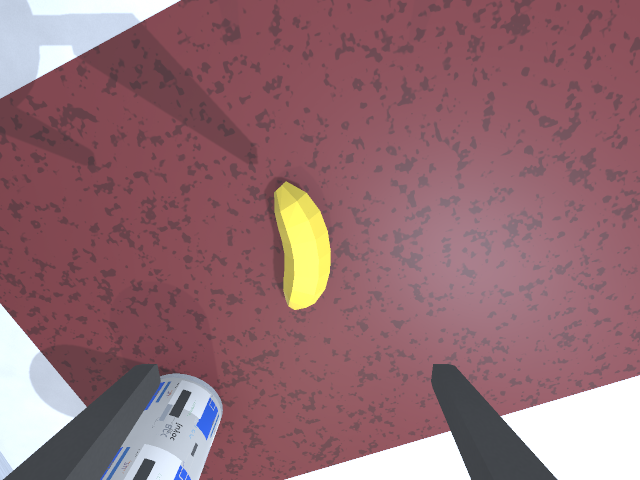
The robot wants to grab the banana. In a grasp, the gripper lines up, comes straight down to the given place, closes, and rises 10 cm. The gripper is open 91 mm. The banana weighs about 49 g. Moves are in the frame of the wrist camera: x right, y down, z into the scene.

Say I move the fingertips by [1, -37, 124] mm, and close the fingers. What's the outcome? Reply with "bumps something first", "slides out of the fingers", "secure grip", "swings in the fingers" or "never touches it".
secure grip
